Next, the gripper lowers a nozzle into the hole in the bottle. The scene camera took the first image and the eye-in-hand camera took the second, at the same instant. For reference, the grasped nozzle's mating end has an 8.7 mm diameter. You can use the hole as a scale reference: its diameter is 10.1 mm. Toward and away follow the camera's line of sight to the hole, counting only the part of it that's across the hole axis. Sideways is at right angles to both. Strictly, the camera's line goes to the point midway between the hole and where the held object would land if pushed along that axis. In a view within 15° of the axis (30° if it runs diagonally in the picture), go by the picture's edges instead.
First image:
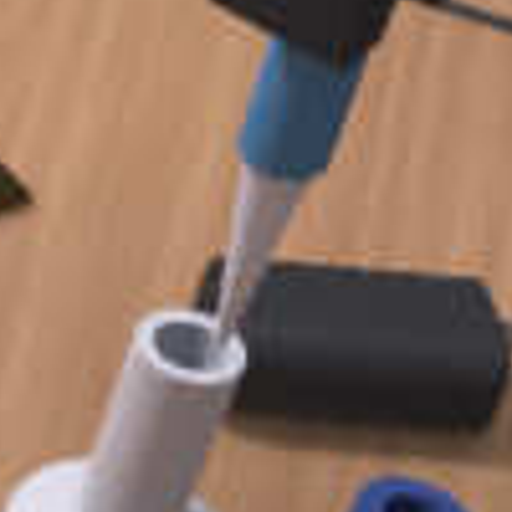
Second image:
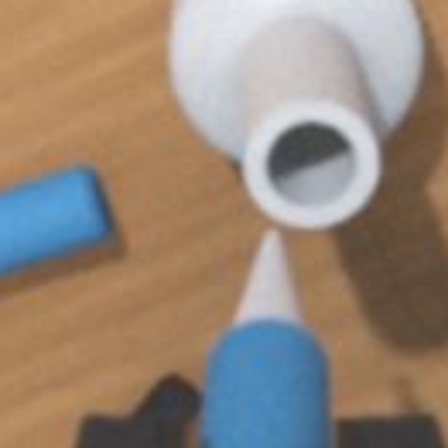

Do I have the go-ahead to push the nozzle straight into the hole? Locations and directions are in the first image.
No. Move the nozzle 3.4 mm to the left and 6.2 mm further from the camera. Then push it straight in.
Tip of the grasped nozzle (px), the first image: x=220, y=340
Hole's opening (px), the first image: x=190, y=346
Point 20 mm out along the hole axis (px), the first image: x=232, y=230
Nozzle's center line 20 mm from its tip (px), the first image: x=260, y=223
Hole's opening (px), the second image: x=311, y=164
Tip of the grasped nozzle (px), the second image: x=272, y=238
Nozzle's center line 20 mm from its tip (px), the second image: x=269, y=319
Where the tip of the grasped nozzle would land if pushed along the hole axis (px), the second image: x=270, y=211
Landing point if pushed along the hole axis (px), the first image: x=205, y=381
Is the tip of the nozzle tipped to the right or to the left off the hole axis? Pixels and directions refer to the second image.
Right
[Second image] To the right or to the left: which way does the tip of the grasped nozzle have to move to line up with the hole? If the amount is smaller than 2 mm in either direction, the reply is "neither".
Right
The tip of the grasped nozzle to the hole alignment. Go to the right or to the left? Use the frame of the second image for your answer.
Right
